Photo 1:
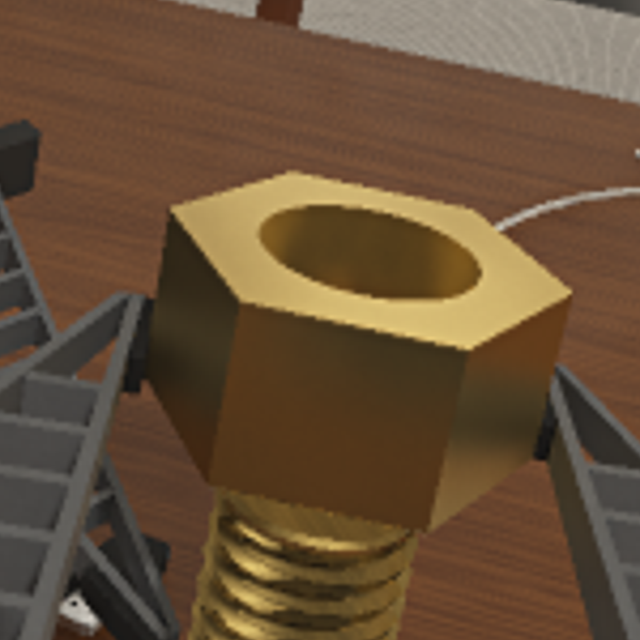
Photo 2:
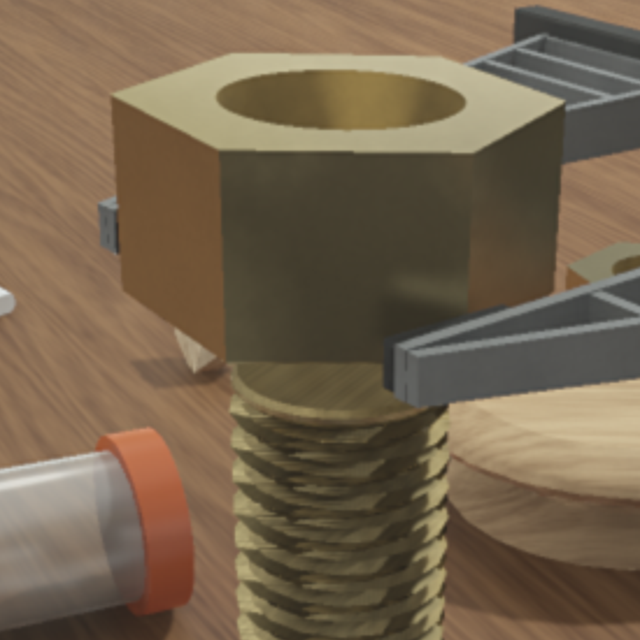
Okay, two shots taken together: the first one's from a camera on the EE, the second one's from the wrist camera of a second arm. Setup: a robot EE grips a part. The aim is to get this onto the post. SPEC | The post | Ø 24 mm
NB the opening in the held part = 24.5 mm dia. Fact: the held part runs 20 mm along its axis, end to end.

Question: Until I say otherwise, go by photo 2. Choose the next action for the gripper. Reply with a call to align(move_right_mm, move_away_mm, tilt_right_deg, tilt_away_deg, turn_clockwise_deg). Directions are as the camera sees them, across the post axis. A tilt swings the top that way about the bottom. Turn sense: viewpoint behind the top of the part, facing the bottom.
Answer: align(0.0, 0.0, 0, 0, 0)

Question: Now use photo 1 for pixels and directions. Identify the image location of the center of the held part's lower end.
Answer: x=336, y=418

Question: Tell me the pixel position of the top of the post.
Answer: x=322, y=483

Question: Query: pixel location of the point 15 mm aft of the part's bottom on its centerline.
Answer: x=360, y=295

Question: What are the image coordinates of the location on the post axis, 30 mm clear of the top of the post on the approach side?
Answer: x=372, y=238

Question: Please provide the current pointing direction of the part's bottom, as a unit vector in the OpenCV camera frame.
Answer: [-0.18, 0.95, 0.25]

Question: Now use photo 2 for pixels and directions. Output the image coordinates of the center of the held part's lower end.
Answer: x=341, y=293

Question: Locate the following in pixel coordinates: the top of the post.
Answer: x=341, y=367

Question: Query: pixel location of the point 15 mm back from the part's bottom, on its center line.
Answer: x=341, y=151

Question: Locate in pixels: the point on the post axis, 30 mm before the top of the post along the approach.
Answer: x=340, y=85

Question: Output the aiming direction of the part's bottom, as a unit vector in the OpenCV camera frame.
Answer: [-0.04, 0.90, 0.44]

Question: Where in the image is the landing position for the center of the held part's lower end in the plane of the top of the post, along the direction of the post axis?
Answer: x=341, y=367

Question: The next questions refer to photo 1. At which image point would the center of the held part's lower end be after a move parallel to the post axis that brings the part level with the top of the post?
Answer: x=322, y=483
